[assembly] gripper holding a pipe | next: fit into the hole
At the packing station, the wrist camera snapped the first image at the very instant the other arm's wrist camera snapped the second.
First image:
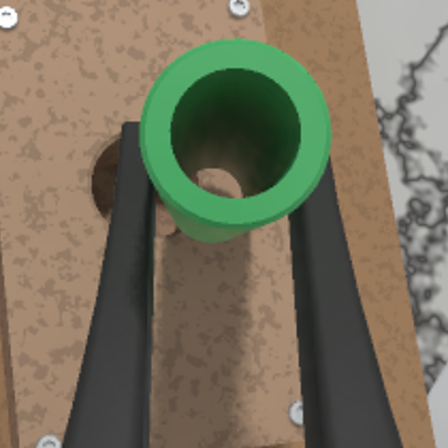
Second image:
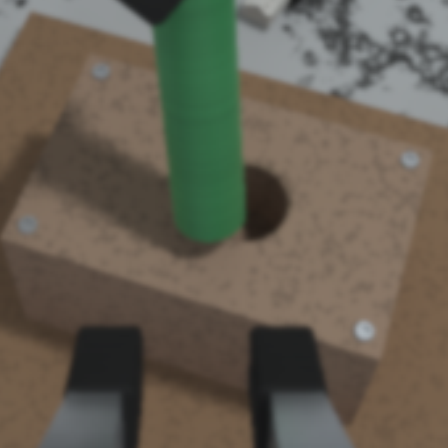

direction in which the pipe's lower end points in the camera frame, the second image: [0.06, 0.73, 0.68]
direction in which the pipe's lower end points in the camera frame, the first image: [0.00, 0.08, 1.00]
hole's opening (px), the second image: (244, 200)
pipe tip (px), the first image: (211, 198)
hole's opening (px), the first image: (146, 184)
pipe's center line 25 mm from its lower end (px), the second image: (203, 143)
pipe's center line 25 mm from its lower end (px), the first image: (214, 191)
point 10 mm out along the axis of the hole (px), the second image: (246, 181)
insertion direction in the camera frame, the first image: [-0.19, 0.25, 0.95]
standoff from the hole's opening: 8.8 mm
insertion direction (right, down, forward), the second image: [-0.01, 0.54, 0.84]
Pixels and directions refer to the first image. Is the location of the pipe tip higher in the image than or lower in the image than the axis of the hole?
lower
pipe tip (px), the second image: (209, 214)
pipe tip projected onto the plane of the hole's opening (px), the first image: (203, 207)
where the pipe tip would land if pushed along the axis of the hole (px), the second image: (209, 230)
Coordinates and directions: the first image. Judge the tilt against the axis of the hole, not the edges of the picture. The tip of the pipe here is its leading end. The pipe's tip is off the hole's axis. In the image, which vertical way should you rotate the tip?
Down
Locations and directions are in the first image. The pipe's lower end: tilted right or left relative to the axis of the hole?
right
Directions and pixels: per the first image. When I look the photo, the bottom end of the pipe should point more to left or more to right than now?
left
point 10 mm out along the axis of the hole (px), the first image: (153, 172)
